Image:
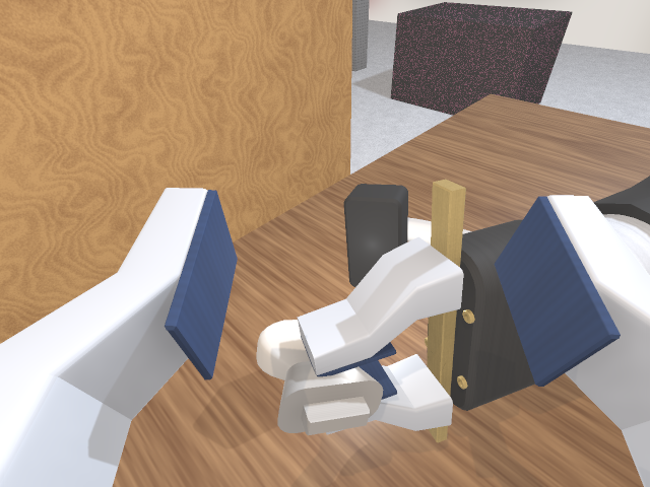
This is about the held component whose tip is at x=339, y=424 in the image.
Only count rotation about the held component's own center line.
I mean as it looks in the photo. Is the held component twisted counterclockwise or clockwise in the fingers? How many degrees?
Clockwise, 16°
